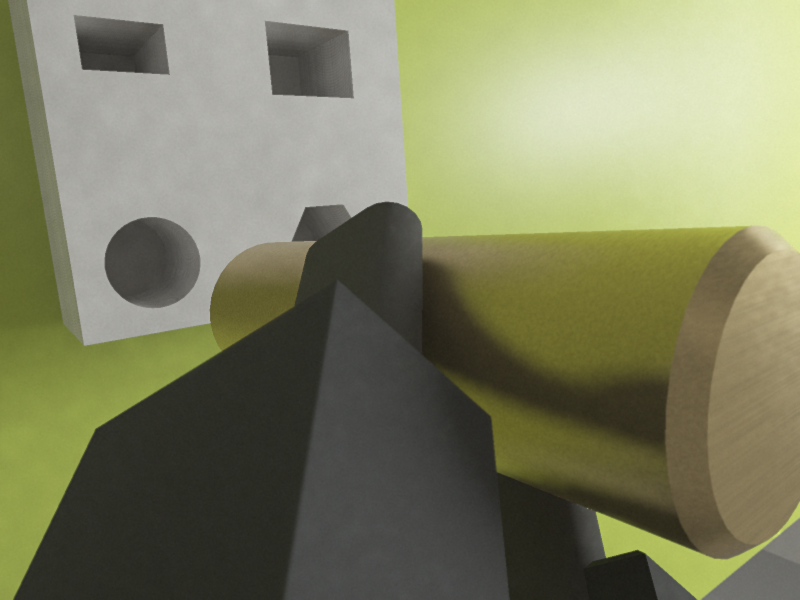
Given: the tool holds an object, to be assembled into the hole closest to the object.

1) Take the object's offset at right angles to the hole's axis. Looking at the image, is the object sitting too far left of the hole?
No

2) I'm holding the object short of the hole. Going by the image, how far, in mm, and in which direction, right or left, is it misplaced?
4.4 mm, right

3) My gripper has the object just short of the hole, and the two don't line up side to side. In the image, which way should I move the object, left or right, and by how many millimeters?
Left, 4.4 mm

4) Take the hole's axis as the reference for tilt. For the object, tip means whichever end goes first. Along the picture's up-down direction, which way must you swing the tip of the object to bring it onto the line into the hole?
Upward

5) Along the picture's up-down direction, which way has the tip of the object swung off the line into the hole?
Downward

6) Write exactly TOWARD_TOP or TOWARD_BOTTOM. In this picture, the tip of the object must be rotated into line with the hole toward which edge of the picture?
TOWARD_TOP

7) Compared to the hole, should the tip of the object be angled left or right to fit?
Right.

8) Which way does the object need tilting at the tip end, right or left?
Right

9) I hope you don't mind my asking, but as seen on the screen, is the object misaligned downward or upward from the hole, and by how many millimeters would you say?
Downward, 6.2 mm

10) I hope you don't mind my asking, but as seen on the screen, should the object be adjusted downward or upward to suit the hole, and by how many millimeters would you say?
Upward, 6.2 mm
